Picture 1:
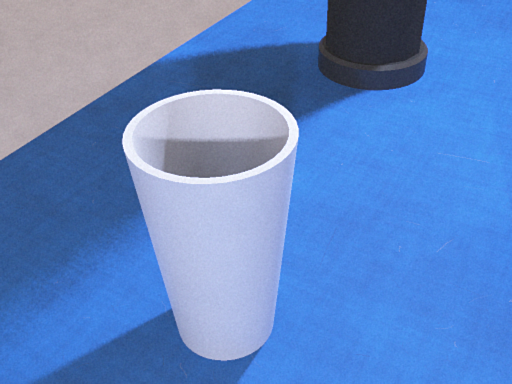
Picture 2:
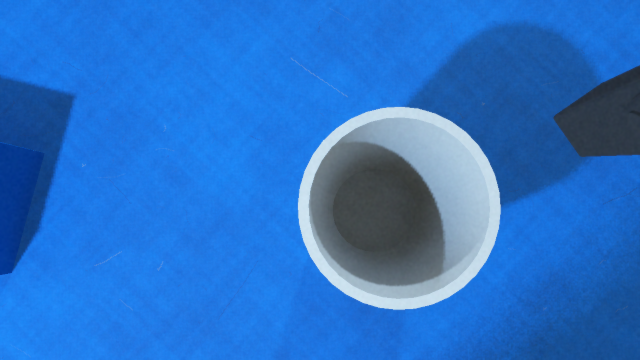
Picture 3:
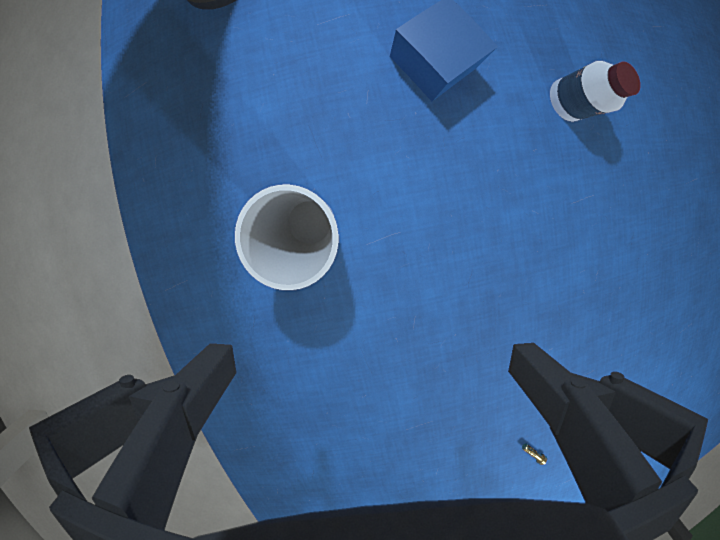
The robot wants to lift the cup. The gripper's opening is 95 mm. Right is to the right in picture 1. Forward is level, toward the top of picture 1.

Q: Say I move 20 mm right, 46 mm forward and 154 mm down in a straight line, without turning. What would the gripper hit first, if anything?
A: The cup
